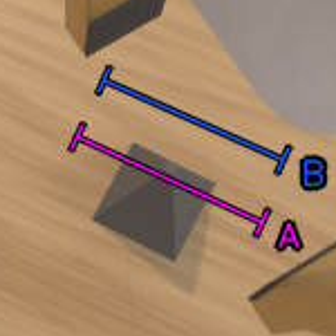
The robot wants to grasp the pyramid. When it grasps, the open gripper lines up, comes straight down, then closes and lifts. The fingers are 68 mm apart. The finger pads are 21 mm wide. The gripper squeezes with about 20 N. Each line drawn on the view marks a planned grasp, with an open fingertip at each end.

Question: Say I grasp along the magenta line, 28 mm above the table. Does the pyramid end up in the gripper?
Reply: Yes
